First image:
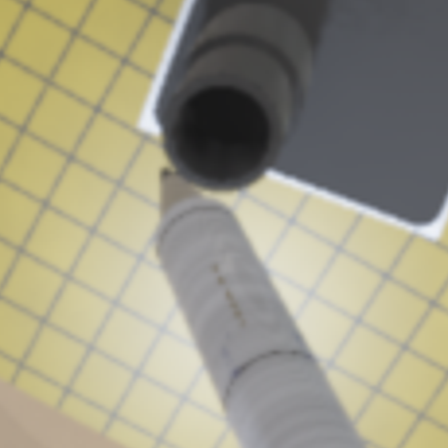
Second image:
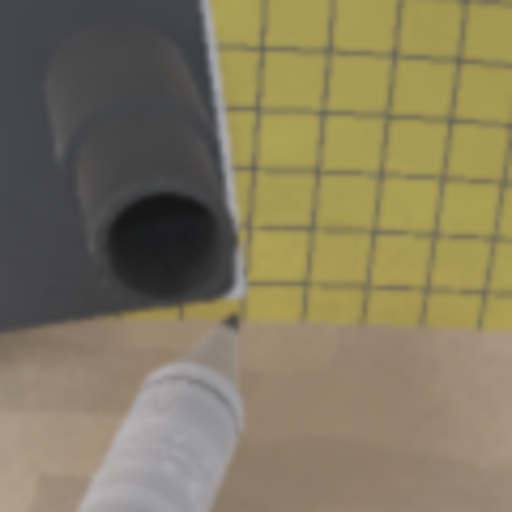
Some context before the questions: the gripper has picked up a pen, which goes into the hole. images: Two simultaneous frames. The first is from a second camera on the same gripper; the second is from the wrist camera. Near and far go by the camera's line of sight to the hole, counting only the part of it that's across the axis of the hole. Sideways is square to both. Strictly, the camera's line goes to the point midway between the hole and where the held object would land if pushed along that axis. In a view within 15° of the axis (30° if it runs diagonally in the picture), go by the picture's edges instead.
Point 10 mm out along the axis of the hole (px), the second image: (175, 280)
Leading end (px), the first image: (164, 170)
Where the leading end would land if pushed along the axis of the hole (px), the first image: (185, 130)
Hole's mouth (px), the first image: (221, 134)
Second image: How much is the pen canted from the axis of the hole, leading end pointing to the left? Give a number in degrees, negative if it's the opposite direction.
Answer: -20
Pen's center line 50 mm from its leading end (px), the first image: (254, 353)
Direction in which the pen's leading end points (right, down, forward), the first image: [-0.41, -0.53, 0.74]
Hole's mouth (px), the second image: (165, 246)
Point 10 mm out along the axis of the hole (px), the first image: (214, 149)
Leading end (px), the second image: (234, 316)
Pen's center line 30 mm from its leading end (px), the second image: (171, 453)
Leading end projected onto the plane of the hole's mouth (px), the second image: (205, 230)
